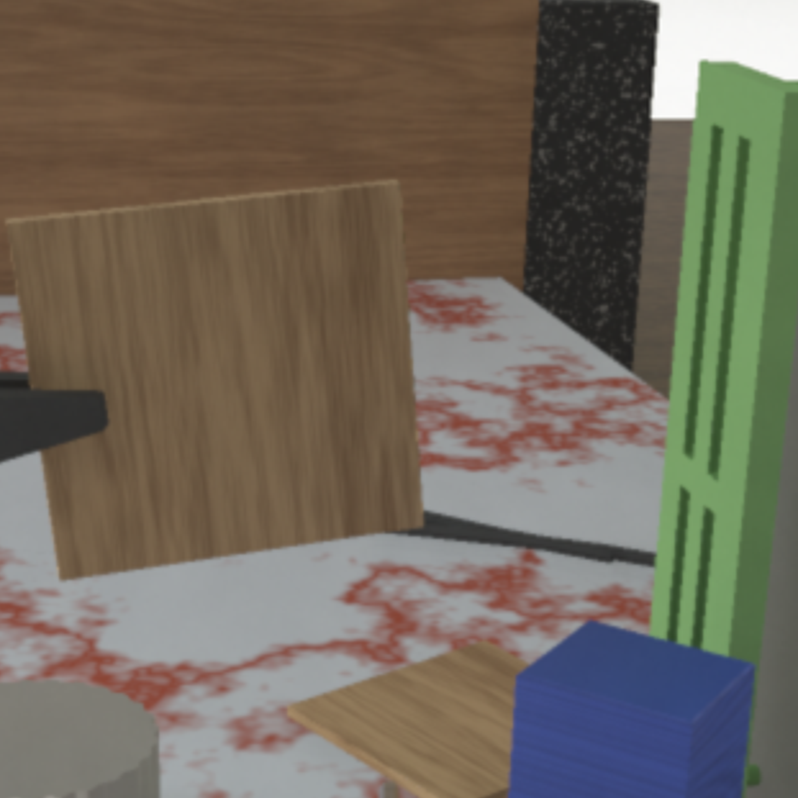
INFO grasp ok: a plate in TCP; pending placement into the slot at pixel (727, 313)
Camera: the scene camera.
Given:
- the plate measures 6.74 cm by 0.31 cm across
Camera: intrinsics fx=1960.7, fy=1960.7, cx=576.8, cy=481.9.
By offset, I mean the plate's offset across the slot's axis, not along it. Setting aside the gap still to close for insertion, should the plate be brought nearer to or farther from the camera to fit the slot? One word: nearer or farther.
nearer

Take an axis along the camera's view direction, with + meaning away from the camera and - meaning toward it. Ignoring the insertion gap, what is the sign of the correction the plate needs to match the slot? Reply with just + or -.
-

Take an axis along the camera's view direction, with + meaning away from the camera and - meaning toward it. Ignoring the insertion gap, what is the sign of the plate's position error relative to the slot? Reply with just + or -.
+

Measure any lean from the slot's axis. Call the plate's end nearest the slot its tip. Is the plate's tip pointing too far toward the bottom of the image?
No

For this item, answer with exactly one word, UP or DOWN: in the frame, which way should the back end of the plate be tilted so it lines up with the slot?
UP

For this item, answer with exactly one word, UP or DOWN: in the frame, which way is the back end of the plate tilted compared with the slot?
DOWN

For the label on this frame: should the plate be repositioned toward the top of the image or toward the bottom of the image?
Top

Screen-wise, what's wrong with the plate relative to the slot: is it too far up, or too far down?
It's too far down on the screen.

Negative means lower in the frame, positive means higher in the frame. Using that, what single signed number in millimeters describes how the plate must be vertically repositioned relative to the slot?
+6.0 mm

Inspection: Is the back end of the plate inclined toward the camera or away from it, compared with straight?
The back end is inclined 6° away from the camera.

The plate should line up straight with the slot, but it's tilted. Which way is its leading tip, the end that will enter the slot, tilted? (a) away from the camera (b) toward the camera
b

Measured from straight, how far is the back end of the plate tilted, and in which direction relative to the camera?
6°, away from the camera
